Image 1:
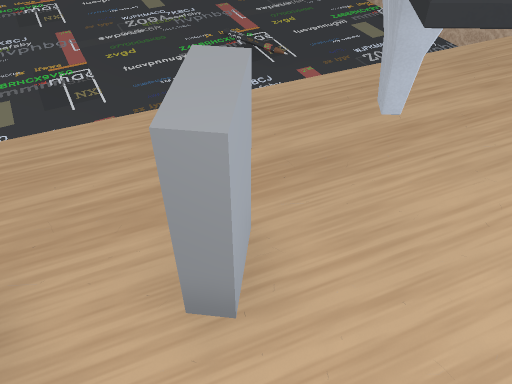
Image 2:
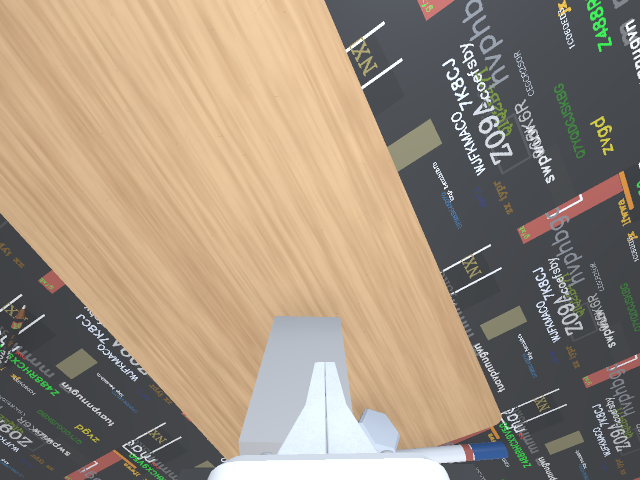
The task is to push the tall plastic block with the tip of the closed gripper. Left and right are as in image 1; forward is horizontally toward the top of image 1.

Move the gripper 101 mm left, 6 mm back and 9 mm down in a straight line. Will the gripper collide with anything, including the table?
Yes
